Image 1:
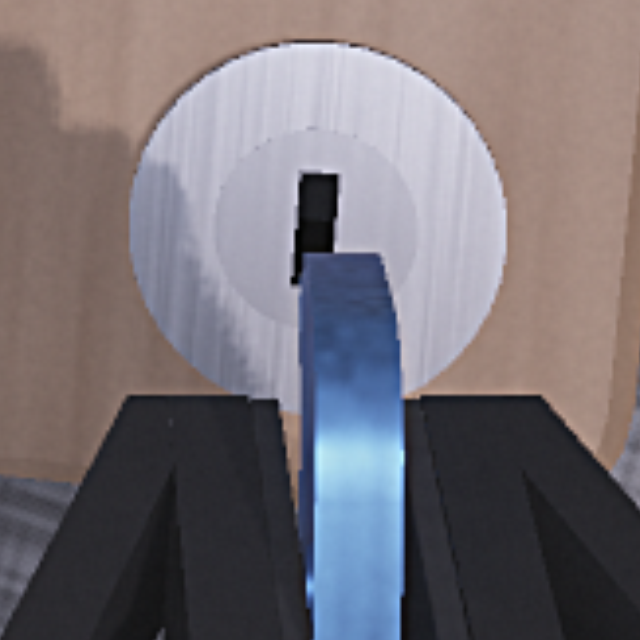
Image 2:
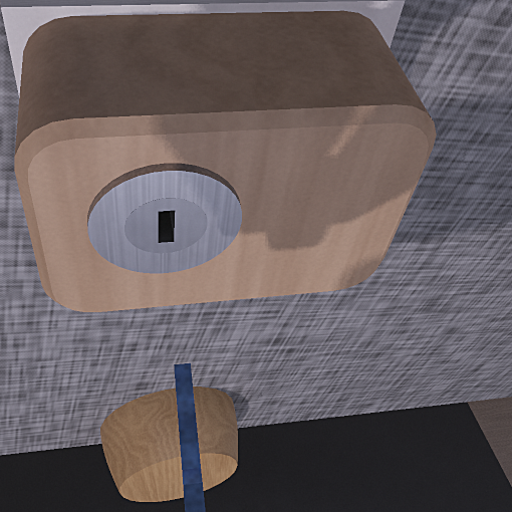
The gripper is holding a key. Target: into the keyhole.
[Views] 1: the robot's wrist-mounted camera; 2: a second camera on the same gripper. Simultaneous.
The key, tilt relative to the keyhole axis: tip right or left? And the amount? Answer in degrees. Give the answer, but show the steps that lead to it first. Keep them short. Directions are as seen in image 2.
Tip at (182, 367)
10 mm back along its center line: (189, 442)
If it were straight, that would be at (192, 442)
The difference has a component of 3.5 px left
At about 8.4 px/mm, that's 3.5 / 8.4 = 0.4 mm
Its tail end leans asin(0.4 / 10) = 2° that way, so its tip points right
Final answer: 2 deg right
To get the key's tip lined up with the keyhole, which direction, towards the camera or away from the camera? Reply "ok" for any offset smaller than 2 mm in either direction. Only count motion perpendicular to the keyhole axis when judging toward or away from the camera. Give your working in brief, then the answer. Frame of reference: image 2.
Tip at (182, 367), keyhole at (166, 226)
Gap along the axis ≈ 24.7 mm
Pushed straight in, it lands at (163, 225)
Its miss has a component of 1.6 px towards the camera
Scale that way ≈ 4.18 px/mm
Offset = 1.6 / 4.18 = 0.4 mm
Final answer: ok
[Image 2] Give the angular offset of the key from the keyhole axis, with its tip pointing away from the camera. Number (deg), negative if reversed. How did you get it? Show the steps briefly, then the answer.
If it were straight, the key would be seen about 62° from end-on
It's seen about 61° from end-on
Its tail end leans 62 - 61 = 1° towards the camera, so its tip points away from the camera
Final answer: 1
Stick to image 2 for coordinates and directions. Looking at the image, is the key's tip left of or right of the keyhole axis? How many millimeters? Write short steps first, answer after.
Tip at (182, 367), keyhole at (166, 226)
Gap along the axis ≈ 24.7 mm
Pushed straight in, it lands at (163, 225)
Its miss has a component of 2.7 px left
Scale that way ≈ 6.41 px/mm
Offset = 2.7 / 6.41 = 0.4 mm
Final answer: 0.4 mm left
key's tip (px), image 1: (318, 324)
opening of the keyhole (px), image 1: (315, 230)
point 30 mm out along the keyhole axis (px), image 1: (308, 340)
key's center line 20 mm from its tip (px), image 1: (332, 433)
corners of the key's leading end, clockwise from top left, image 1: (298, 304), (338, 305), (338, 344), (298, 343)
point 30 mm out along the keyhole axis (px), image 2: (191, 406)
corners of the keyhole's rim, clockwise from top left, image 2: (158, 211), (174, 210), (173, 241), (158, 242)
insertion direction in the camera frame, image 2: [-0.15, -0.75, 0.65]
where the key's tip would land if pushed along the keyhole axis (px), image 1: (322, 235)
